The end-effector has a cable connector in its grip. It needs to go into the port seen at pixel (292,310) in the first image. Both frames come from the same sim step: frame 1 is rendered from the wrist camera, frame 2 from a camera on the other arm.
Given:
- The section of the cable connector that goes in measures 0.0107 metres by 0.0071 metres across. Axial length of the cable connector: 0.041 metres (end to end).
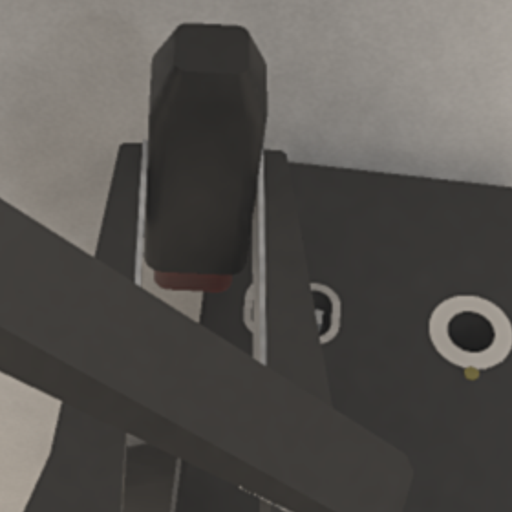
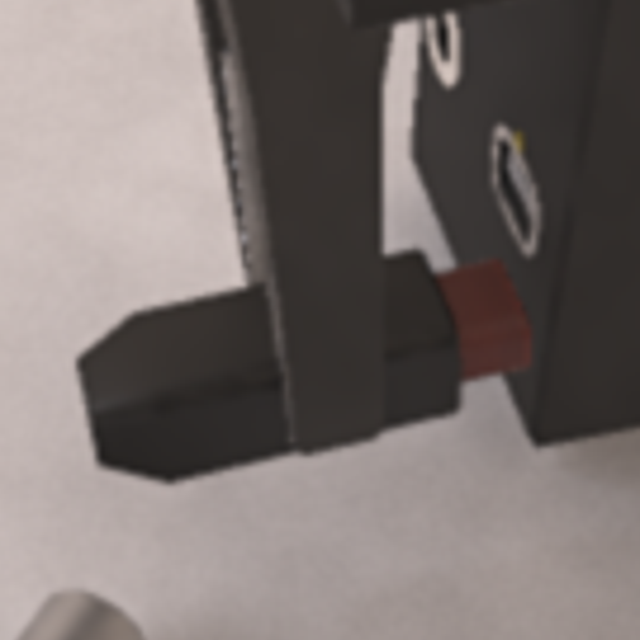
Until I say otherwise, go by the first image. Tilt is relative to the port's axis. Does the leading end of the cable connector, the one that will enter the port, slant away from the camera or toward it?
toward
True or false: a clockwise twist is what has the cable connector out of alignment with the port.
False
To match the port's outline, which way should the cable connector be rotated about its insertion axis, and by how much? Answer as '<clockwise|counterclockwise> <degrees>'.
clockwise 5
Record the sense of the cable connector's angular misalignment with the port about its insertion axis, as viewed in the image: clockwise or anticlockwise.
anticlockwise
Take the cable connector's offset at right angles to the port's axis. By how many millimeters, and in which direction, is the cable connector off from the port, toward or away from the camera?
1.2 mm away from the camera
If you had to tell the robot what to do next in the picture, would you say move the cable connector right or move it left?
I'd say move it right.
